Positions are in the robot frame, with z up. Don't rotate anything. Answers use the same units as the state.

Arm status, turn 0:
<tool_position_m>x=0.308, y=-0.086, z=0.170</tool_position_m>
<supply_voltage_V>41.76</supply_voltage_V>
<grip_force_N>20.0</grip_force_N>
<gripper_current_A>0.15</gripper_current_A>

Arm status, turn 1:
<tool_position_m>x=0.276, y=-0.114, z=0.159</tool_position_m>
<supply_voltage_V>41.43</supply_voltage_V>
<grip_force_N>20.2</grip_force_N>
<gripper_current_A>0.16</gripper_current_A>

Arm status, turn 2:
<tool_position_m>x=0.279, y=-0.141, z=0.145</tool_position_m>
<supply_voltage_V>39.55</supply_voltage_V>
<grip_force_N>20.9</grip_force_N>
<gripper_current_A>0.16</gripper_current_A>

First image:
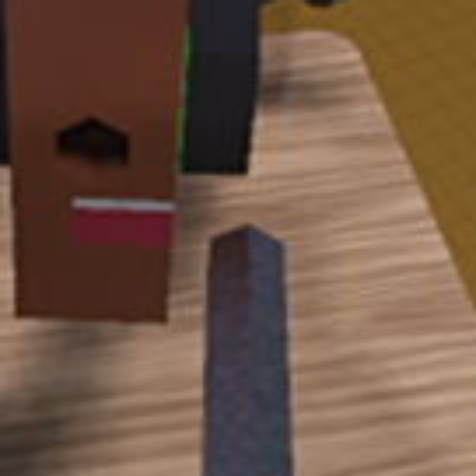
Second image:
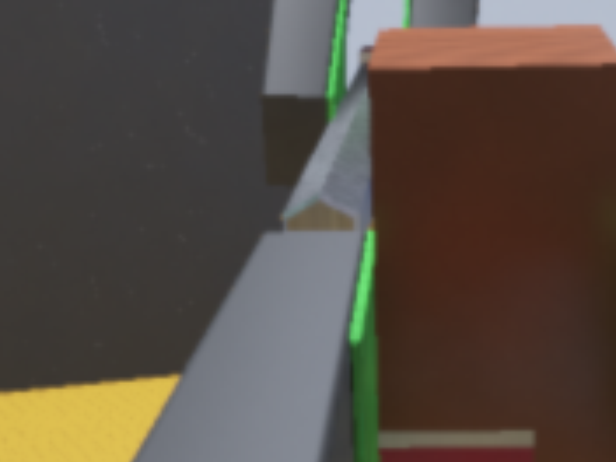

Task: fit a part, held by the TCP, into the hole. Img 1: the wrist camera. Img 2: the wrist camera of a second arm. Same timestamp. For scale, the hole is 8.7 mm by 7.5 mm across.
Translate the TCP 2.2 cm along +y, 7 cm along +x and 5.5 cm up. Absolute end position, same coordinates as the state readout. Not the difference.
x=0.349, y=-0.119, z=0.200
